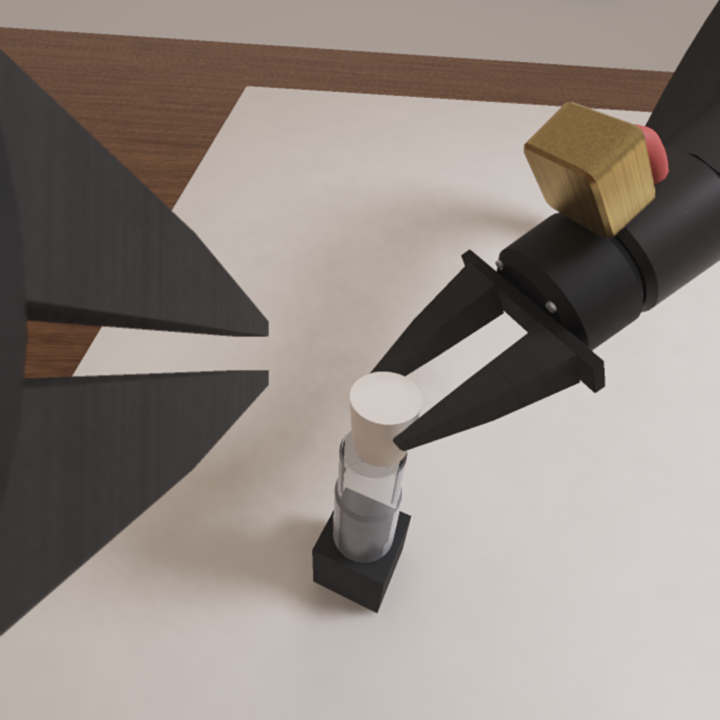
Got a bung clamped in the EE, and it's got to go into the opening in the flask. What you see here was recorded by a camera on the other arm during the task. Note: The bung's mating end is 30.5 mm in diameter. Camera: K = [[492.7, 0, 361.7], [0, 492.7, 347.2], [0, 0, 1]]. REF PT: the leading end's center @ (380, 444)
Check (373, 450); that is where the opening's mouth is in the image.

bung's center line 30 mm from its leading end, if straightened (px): (385, 405)
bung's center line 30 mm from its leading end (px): (385, 401)
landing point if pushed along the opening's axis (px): (380, 448)
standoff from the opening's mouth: 3 mm
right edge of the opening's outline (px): (404, 455)
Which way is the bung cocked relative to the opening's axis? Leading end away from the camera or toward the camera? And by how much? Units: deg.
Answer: toward, 3.9 deg
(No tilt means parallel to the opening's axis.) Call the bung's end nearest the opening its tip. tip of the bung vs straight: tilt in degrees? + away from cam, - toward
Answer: -3.9°
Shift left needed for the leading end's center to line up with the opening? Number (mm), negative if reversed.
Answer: +3
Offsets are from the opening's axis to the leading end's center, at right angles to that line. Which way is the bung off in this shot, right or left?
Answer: It's off to the right.
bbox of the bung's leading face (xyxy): [353, 424, 407, 466]
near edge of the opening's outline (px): (369, 478)
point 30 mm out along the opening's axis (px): (378, 412)
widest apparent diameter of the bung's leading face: 54 px
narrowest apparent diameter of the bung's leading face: 42 px
